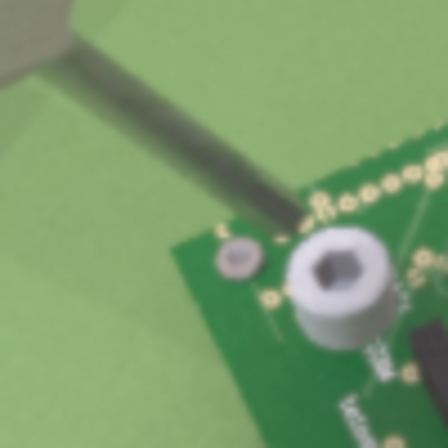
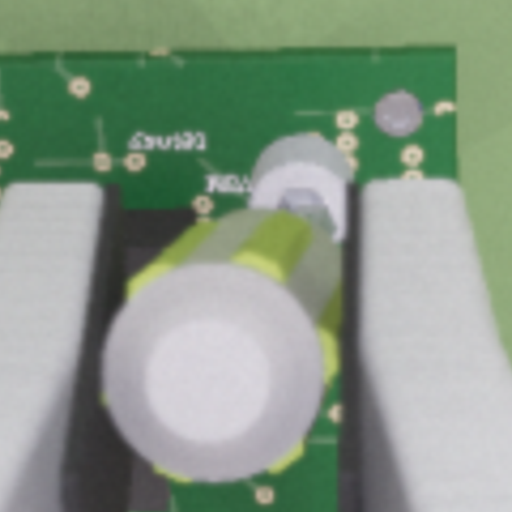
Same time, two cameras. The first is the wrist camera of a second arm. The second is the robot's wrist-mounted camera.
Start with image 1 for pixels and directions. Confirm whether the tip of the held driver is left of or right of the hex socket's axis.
left
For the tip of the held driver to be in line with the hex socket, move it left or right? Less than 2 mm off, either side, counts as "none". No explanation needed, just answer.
right
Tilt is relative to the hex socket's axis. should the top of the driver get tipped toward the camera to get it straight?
no
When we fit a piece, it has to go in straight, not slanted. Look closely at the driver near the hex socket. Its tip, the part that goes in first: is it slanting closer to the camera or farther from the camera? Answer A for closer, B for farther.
B
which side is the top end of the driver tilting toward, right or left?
left
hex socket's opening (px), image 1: (338, 269)
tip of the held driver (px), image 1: (286, 217)
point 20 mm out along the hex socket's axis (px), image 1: (305, 154)
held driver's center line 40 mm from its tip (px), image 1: (63, 58)
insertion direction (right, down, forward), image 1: [0.05, 0.58, 0.81]
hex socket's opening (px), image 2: (301, 211)
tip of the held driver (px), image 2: (312, 228)
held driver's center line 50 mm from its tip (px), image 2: (264, 298)
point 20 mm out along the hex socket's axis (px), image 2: (294, 311)
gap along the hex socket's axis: 9.7 mm
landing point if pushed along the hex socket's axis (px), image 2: (315, 182)
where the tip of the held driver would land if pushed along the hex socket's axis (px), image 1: (302, 271)
